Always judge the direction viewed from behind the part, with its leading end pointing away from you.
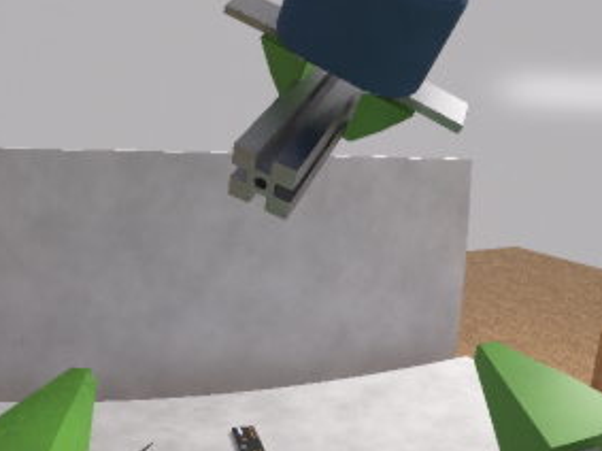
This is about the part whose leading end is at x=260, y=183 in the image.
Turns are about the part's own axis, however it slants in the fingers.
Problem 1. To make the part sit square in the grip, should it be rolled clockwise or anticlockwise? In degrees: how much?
8° anticlockwise
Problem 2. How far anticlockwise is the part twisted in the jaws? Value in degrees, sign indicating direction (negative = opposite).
-8
